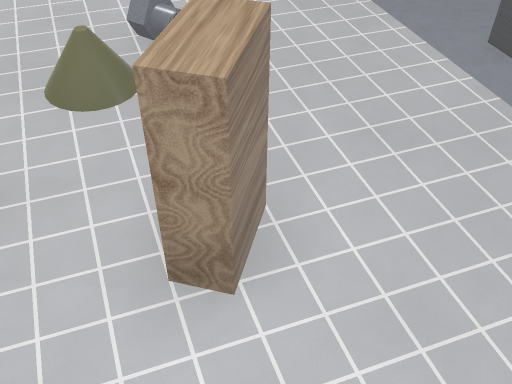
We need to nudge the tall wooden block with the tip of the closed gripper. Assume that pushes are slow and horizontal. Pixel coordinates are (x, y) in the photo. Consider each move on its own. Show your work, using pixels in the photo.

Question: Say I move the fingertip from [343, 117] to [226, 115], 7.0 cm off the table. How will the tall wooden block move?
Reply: Center of mass: [215, 153]
The push is 7.0 cm up, and the edge of the base is 1.6 cm past the center of mass.
Tipping takes table friction over about 0.2, and most tables have more.
Answer: It starts to tip over.

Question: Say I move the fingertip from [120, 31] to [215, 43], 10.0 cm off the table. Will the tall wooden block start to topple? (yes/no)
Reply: Center of mass: [215, 153]
The push is 10.0 cm up, and the edge of the base is 1.5 cm past the center of mass.
Tipping takes table friction over about 0.1, and most tables have more.
Answer: yes
